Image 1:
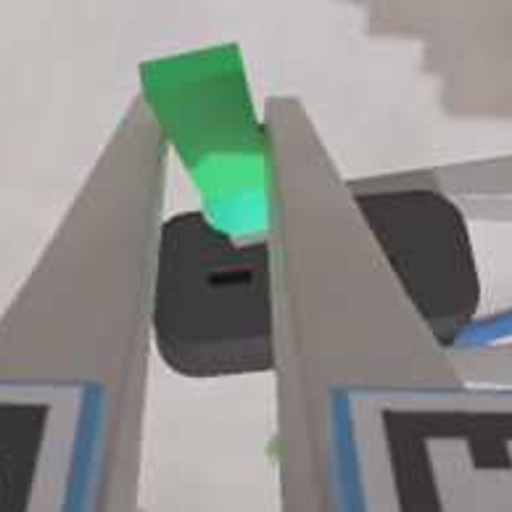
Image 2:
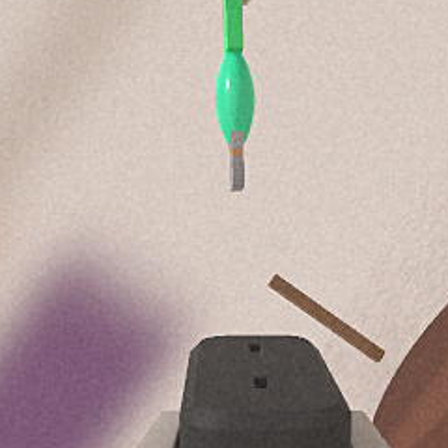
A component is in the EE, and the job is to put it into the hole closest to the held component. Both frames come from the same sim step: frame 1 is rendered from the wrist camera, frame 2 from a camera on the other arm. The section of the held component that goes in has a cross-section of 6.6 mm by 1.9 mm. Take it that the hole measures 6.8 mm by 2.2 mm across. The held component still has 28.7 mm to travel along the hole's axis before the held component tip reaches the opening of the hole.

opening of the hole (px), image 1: [229, 276]
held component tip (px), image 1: [256, 236]
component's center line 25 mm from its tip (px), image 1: [234, 177]
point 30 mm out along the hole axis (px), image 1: [235, 213]
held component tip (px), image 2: [237, 189]
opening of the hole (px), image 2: [255, 347]
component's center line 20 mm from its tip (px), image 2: [234, 73]
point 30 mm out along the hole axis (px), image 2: [255, 181]
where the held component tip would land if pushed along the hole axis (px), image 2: [237, 351]
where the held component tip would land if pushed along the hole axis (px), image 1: [248, 294]
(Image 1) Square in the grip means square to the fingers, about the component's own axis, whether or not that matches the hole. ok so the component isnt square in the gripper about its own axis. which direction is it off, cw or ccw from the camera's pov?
ccw
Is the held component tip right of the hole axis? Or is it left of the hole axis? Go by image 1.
right
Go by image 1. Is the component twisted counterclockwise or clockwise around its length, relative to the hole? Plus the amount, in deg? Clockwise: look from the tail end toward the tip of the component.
4° counterclockwise
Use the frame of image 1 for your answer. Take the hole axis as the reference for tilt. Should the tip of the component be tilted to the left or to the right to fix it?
The tip should be tilted to the left.
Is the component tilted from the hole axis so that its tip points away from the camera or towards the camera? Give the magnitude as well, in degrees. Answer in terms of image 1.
3° away
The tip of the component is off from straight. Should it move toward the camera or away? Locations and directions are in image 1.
toward
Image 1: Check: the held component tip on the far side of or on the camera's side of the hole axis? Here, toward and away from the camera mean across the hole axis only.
camera's side
